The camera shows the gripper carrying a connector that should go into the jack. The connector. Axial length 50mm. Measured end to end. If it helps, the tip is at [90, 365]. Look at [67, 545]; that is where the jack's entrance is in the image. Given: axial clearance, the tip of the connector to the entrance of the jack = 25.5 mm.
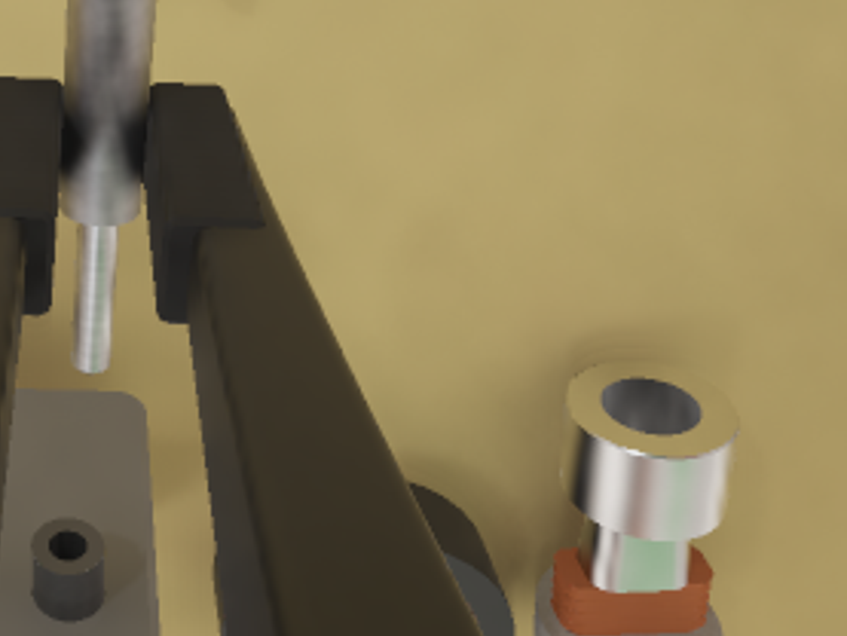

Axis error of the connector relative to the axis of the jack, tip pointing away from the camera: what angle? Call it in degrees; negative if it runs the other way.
-3.4

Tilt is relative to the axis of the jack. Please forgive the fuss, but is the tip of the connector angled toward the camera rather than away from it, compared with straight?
Yes

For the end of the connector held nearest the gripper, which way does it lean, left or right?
right
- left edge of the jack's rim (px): [48, 545]
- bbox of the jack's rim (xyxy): [48, 531, 87, 561]
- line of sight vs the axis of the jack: 42.9 degrees
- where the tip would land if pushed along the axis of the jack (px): [90, 547]
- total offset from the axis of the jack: 3 mm
